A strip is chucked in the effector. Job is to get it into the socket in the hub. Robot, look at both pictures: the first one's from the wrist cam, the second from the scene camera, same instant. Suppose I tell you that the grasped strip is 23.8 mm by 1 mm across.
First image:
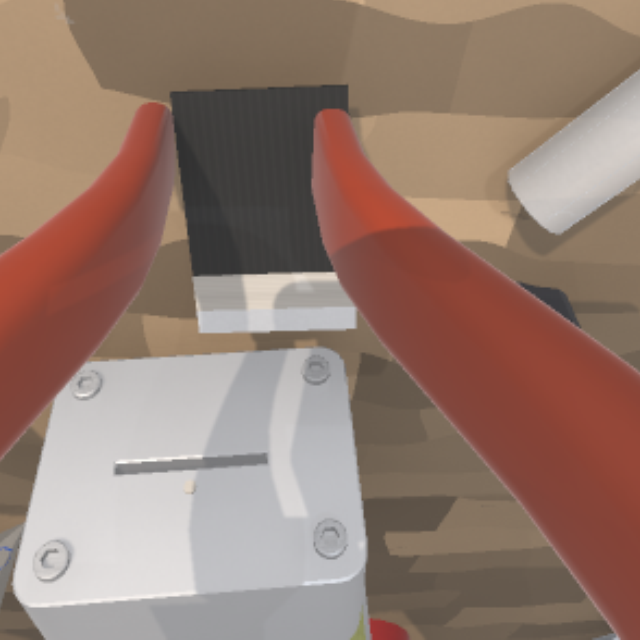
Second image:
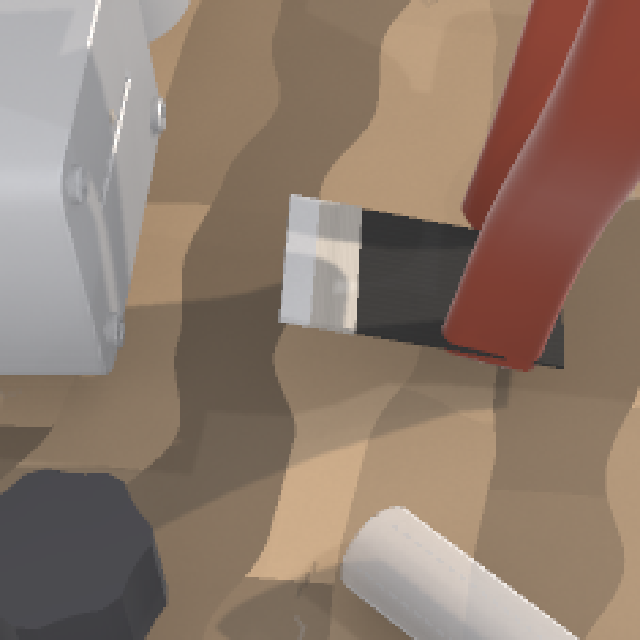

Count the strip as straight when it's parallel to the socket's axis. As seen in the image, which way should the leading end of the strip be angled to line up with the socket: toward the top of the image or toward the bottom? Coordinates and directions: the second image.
bottom
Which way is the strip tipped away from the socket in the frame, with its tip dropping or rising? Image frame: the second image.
rising
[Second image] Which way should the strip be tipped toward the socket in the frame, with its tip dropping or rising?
dropping
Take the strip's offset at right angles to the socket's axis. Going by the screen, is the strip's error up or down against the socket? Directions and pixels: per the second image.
The error is down on the screen.
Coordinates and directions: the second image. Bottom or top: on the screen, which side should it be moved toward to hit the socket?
top
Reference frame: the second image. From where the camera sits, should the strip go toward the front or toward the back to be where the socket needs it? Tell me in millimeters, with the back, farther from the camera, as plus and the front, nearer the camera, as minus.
+4.8 mm
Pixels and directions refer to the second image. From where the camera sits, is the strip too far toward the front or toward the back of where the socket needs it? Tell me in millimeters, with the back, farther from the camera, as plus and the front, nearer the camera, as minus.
-4.8 mm
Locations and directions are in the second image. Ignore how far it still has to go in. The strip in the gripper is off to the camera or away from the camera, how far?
To the camera, 4.8 mm.
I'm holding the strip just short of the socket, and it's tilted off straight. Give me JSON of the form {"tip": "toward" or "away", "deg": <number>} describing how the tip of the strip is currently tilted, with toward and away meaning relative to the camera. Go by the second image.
{"tip": "toward", "deg": 14}
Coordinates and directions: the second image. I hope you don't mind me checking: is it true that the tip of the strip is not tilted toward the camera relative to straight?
No
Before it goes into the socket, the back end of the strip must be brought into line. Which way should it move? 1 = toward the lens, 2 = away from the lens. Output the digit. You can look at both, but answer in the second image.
1
